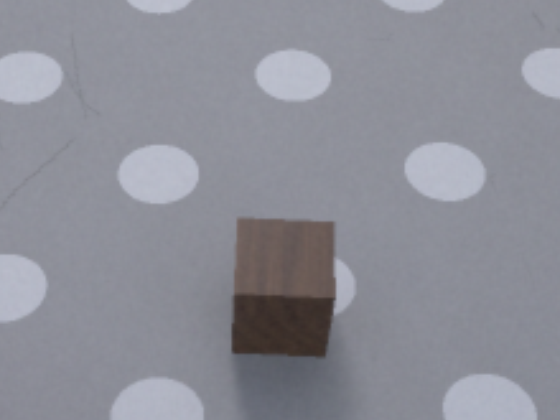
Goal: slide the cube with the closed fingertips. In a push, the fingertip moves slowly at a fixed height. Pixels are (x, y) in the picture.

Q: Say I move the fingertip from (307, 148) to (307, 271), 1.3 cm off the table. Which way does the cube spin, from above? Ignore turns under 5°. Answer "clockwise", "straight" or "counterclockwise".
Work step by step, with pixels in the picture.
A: In the picture, it goes mostly down.
The center of mass is at (282, 288).
The push's line passes right of the center of mass.
Pushing down, right of the center of mass, turns it clockwise.
Answer: clockwise
